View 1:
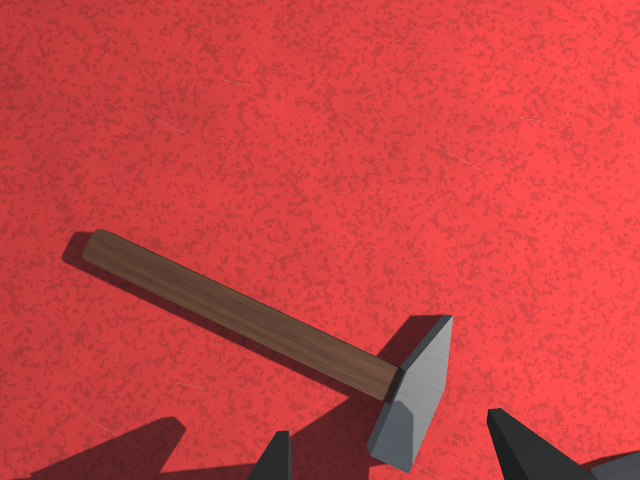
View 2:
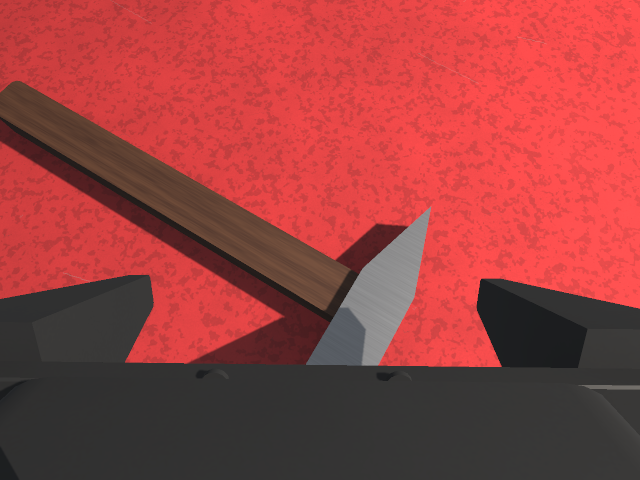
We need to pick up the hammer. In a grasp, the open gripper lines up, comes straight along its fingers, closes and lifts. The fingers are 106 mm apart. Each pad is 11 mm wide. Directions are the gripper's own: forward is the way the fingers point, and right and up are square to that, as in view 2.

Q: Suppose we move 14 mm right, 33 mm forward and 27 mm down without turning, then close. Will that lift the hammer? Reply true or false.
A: false

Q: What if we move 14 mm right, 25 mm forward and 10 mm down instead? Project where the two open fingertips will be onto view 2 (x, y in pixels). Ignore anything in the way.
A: [215, 286] and [488, 289]

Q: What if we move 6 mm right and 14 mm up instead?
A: [164, 251] and [502, 254]

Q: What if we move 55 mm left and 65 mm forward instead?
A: [91, 228] and [314, 230]
